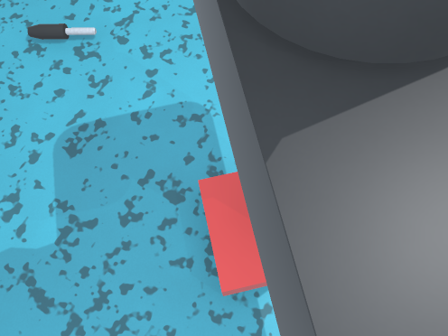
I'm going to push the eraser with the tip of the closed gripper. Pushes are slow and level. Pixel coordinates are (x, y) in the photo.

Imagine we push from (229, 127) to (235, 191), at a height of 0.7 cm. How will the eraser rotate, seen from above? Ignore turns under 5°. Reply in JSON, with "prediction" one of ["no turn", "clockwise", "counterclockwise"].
{"prediction": "no turn"}
